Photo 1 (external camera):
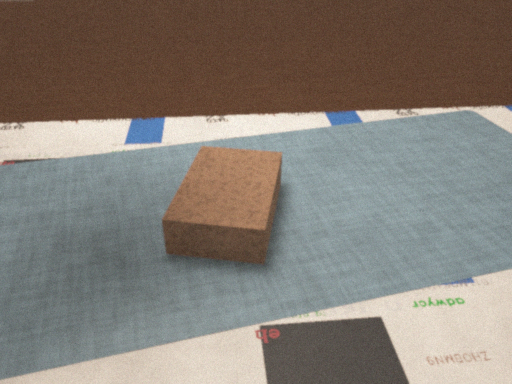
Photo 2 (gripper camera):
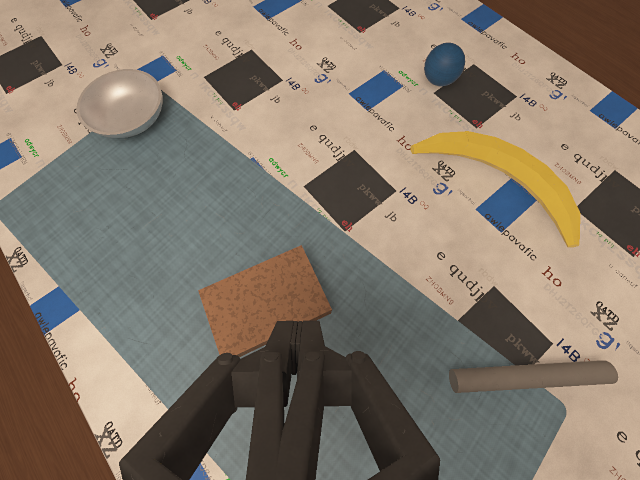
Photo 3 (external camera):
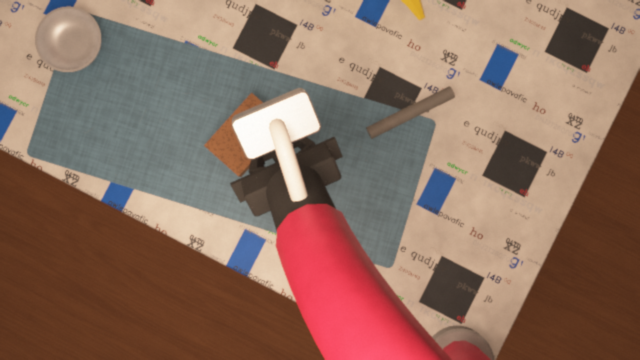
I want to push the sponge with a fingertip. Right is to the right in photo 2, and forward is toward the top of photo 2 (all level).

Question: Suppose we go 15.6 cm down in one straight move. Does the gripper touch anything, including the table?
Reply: Yes
